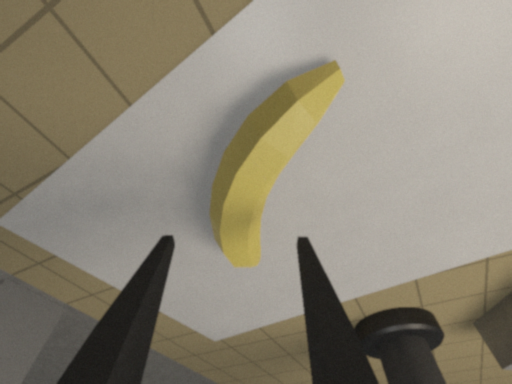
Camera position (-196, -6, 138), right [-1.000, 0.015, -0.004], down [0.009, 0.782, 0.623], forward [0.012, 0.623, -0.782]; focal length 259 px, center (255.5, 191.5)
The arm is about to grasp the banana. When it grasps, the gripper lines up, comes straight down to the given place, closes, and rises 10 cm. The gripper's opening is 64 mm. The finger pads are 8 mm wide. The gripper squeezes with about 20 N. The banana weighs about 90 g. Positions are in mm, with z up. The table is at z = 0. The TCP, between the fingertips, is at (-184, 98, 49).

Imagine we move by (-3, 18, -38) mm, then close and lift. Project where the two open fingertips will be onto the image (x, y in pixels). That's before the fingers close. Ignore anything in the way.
(197, 214) and (292, 215)

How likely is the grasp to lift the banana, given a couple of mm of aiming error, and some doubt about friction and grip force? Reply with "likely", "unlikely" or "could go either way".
likely

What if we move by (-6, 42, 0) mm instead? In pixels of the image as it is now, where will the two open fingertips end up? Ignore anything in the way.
(197, 284) and (300, 285)

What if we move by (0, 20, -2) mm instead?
(182, 259) and (293, 260)

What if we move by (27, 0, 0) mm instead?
(123, 239) and (245, 240)
